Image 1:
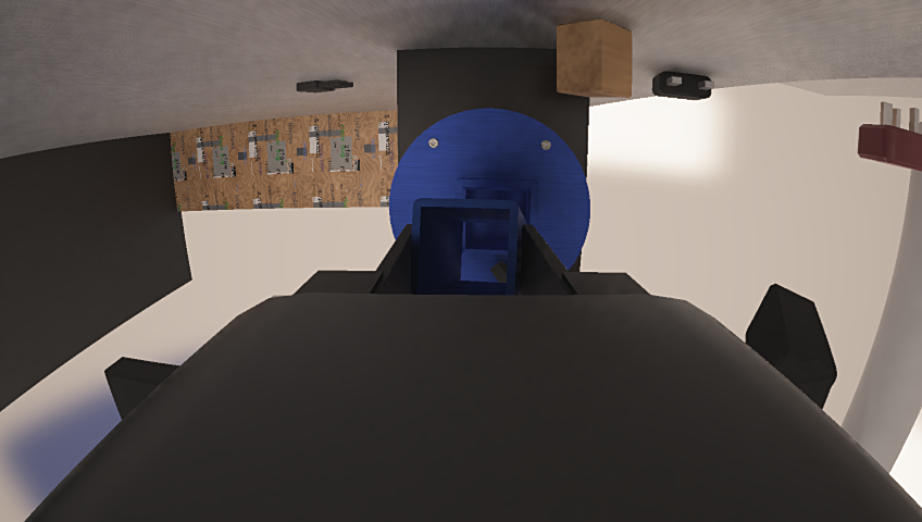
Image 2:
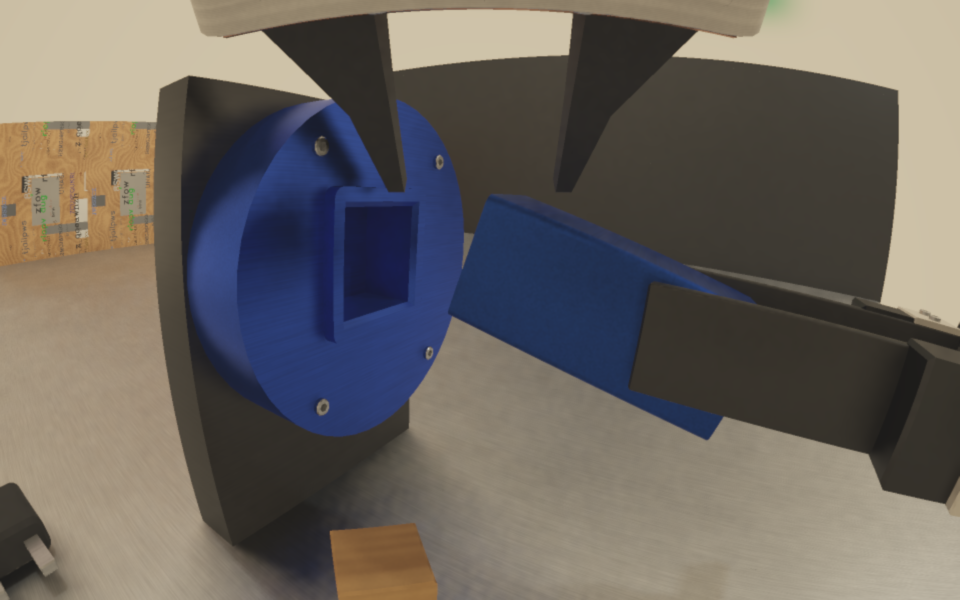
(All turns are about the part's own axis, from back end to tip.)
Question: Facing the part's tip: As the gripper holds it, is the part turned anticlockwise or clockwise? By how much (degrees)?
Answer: 2° anticlockwise
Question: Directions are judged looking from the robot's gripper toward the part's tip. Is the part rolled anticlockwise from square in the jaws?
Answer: no
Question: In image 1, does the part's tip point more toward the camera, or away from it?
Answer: away
